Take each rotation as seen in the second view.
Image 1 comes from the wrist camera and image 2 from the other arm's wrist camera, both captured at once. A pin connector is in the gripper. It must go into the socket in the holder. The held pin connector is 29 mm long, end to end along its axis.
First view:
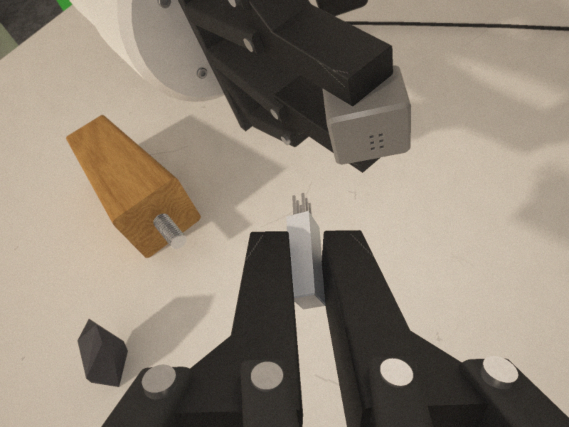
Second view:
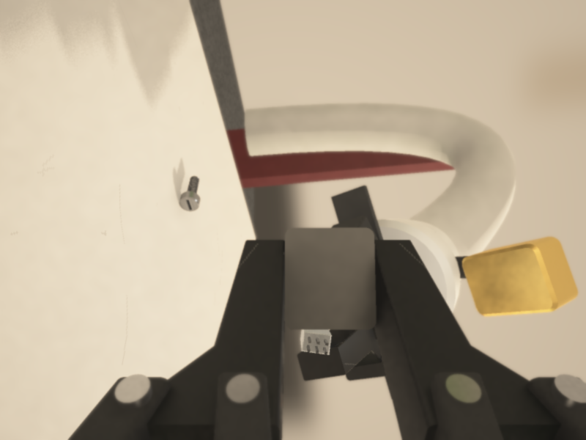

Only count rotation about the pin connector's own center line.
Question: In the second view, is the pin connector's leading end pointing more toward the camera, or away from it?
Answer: toward

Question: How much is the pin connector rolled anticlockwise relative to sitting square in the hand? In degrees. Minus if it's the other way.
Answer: -24
